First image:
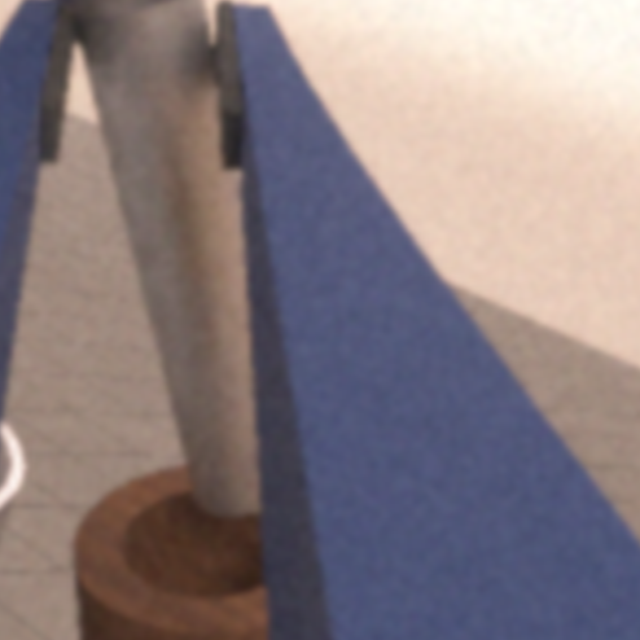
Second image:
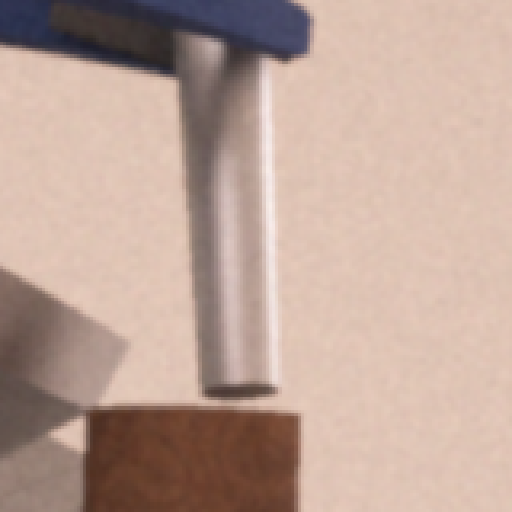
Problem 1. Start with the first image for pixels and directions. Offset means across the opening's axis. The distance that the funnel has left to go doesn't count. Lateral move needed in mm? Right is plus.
-3 mm
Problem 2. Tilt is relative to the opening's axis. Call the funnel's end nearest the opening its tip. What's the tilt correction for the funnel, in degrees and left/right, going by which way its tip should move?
9° left
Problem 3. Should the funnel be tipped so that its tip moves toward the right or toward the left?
Its tip should move toward the left.
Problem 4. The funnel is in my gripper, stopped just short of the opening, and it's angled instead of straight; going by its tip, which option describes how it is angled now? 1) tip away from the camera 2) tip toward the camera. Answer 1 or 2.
2
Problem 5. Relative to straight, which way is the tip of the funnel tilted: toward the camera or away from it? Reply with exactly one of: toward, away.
toward
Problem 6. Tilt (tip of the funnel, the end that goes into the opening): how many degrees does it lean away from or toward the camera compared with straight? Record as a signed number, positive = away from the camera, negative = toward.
-3°
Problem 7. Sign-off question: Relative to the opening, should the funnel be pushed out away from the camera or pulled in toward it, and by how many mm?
In toward the camera, 4 mm
